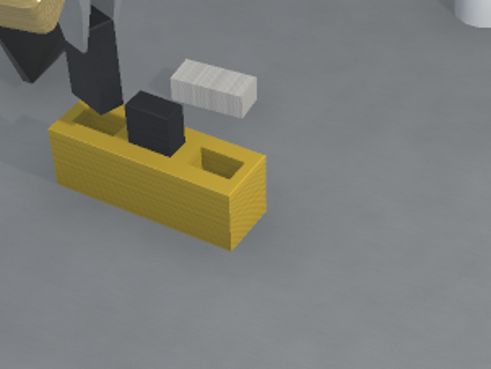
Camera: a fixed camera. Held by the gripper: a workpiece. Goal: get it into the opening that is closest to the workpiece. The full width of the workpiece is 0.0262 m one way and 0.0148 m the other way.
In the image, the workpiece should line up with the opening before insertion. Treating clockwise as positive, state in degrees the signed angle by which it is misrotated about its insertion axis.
+19°
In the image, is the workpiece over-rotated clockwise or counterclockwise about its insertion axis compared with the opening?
clockwise
